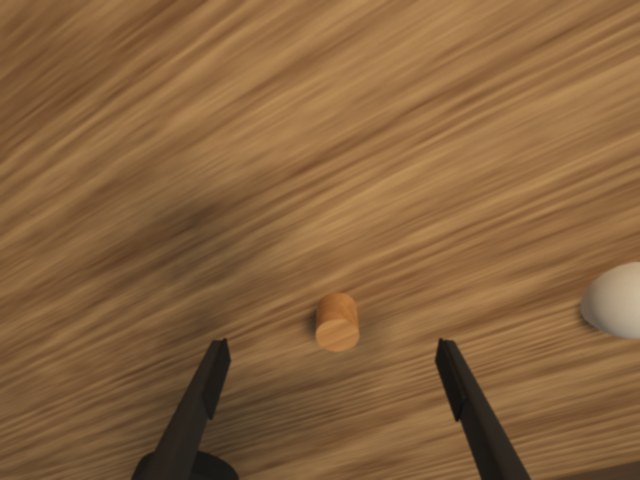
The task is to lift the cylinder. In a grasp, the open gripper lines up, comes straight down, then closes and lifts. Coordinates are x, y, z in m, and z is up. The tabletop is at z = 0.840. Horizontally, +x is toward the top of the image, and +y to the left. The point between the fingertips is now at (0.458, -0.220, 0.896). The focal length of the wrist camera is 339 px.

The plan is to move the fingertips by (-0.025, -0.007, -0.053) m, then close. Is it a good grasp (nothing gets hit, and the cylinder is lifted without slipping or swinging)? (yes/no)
yes

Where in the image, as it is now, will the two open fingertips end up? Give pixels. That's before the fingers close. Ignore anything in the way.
(268, 312) and (415, 311)

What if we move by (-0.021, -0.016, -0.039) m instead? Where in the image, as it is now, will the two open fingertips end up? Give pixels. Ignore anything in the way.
(281, 323) and (439, 323)

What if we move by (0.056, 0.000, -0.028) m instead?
(228, 200) and (440, 197)

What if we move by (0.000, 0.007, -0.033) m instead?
(232, 299) and (404, 298)
